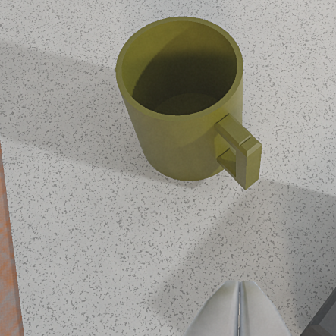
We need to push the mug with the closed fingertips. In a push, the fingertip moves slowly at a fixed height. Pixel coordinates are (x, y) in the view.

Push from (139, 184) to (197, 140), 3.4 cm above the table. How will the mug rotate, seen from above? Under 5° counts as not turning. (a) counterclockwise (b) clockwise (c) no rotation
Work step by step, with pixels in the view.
In the view, it goes mostly right.
The center of mass is at (192, 114).
The push's line passes below the center of mass.
Pushing right, below the center of mass, turns it counterclockwise.
Answer: a
